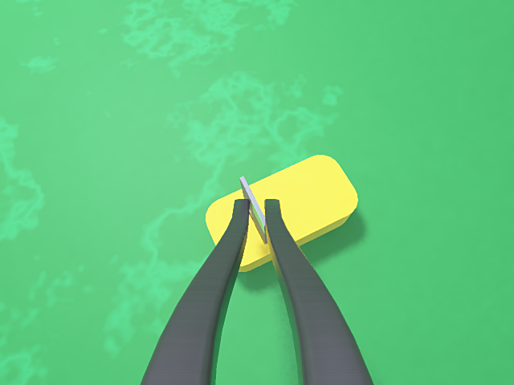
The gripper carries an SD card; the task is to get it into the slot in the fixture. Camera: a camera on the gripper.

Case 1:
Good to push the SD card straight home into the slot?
Yes. It's lined up and straight, so slide it straight in.

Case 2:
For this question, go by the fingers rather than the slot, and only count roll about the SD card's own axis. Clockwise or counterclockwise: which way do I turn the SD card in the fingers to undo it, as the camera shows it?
clockwise

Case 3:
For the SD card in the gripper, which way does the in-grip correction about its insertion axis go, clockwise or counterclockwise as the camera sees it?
clockwise
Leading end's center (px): (256, 221)
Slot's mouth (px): (256, 222)
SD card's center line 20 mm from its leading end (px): (254, 209)
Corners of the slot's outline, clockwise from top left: (243, 202), (248, 200), (269, 242), (264, 244)
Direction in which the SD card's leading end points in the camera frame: [0.04, 0.36, 0.93]
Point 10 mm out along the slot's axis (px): (255, 216)
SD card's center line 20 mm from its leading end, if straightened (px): (254, 209)
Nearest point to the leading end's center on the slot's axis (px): (256, 221)
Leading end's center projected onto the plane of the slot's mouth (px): (256, 221)
